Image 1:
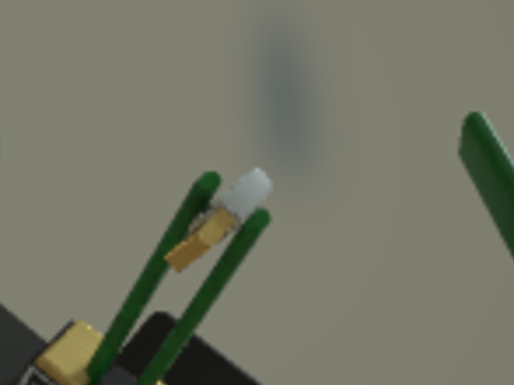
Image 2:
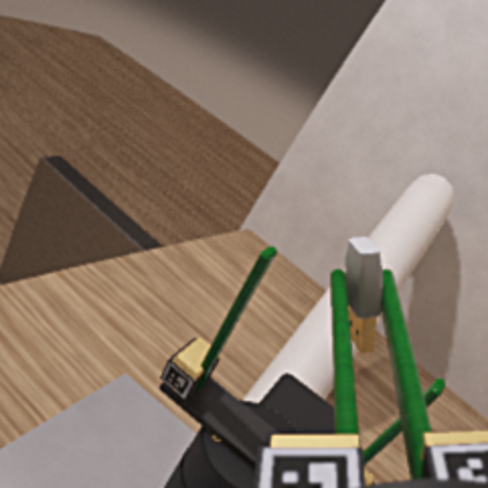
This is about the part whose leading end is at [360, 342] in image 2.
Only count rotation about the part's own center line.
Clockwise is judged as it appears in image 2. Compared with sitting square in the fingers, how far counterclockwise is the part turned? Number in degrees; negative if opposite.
16

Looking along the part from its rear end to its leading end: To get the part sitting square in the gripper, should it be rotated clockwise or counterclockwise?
Clockwise

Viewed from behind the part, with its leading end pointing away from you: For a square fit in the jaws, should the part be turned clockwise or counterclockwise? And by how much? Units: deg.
16° clockwise
